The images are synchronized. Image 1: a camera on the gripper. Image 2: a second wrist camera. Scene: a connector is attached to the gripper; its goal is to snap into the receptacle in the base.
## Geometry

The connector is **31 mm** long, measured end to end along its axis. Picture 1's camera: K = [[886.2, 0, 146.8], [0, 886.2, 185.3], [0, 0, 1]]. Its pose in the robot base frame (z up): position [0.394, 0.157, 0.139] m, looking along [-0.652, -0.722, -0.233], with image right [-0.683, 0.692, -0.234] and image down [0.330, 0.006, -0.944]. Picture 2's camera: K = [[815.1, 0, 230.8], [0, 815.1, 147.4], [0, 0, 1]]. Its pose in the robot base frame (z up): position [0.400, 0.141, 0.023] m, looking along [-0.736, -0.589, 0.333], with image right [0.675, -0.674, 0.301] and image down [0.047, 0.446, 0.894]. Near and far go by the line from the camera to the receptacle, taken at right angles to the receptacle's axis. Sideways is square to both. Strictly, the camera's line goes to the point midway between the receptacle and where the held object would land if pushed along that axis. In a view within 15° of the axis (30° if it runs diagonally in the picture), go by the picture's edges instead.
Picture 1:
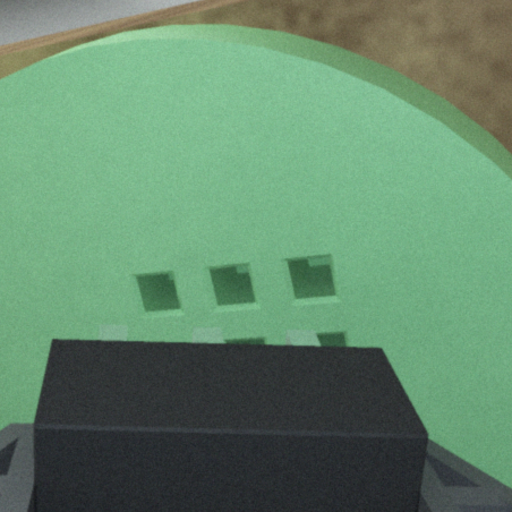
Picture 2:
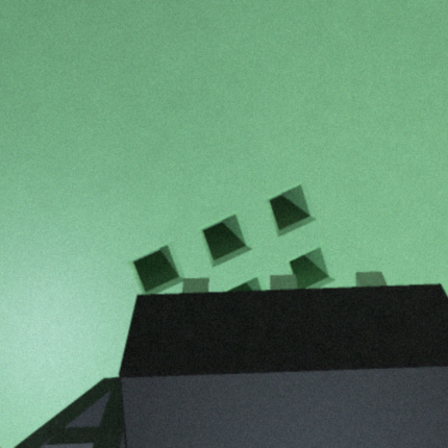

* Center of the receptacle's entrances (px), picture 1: [239, 324]
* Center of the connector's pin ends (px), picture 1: [204, 381]
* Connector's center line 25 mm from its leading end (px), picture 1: [219, 502]
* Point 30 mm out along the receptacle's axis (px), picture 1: [180, 435]
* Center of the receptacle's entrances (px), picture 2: [237, 270]
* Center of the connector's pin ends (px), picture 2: [283, 324]
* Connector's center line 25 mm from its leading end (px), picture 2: [297, 435]
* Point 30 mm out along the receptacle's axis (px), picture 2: [314, 356]
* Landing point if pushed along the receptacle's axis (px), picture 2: [239, 275]
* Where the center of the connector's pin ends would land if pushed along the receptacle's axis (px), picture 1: [238, 318]
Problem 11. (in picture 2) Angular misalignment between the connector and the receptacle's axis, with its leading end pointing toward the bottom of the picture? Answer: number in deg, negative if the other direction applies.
-3
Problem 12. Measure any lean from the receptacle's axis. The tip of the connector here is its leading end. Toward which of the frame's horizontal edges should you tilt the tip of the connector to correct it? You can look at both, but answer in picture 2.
Toward the bottom edge
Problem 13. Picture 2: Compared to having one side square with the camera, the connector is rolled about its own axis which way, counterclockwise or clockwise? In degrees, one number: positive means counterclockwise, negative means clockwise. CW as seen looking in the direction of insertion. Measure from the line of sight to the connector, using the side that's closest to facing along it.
-5
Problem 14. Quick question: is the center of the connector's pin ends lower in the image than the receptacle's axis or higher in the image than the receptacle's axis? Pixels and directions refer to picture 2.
Lower
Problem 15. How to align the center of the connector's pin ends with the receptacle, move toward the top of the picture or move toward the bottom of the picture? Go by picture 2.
Up
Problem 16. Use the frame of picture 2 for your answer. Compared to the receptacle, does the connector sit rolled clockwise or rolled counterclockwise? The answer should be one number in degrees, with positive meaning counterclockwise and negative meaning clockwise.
-16
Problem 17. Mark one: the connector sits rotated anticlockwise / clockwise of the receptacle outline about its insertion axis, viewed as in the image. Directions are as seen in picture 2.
clockwise
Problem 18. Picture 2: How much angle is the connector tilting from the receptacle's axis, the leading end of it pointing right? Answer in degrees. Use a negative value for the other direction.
19
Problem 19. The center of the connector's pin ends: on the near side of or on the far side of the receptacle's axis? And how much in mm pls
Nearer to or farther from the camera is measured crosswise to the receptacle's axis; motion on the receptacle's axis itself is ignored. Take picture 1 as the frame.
Near side, 0.7 mm
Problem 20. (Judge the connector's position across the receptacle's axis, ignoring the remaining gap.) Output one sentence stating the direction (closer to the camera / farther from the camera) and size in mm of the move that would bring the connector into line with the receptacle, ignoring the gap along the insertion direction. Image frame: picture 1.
Move it 0.7 mm farther from the camera.
